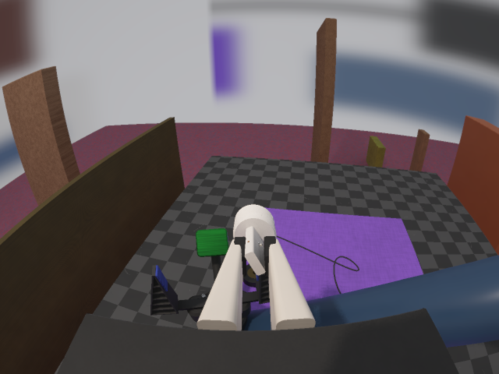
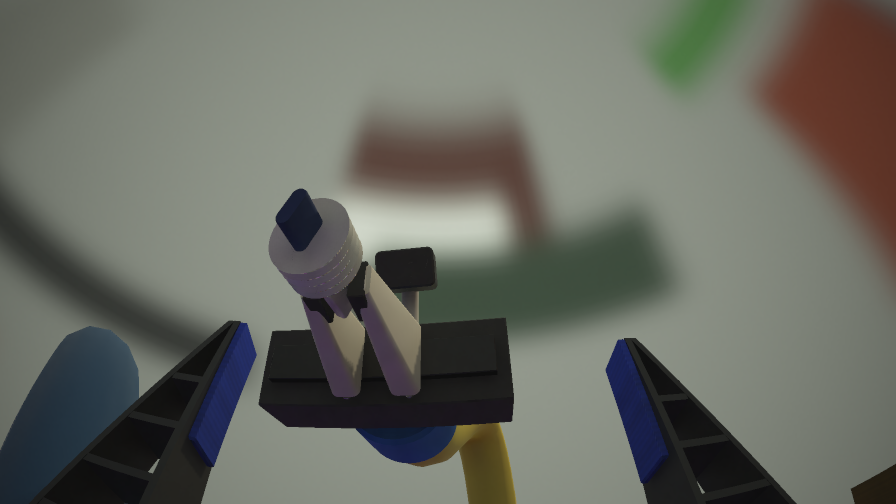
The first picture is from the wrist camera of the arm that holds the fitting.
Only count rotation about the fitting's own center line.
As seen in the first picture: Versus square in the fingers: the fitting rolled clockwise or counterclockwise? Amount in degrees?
counterclockwise, 26°
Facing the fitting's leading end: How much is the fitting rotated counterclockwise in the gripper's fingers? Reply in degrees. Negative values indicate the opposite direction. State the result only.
-26
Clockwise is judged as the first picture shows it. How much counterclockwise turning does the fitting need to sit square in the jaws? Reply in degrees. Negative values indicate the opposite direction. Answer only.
-26
